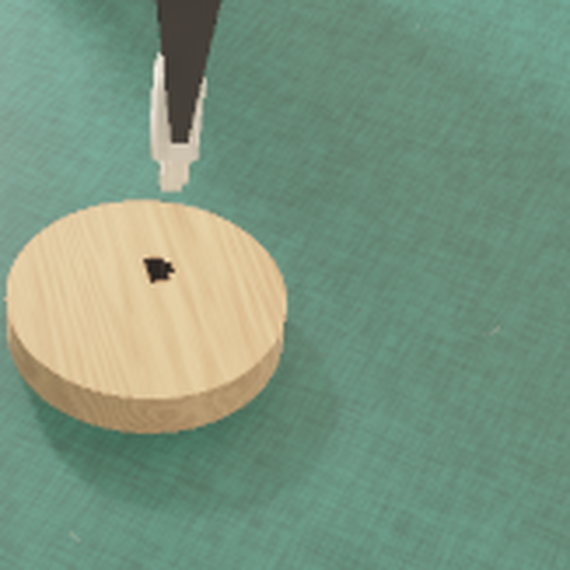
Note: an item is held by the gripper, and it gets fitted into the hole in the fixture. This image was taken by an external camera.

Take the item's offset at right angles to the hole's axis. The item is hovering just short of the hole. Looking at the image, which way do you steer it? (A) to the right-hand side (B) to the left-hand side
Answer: B
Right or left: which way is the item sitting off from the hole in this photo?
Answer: right
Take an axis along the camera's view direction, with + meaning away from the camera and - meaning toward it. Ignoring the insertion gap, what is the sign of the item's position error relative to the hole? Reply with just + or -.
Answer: +
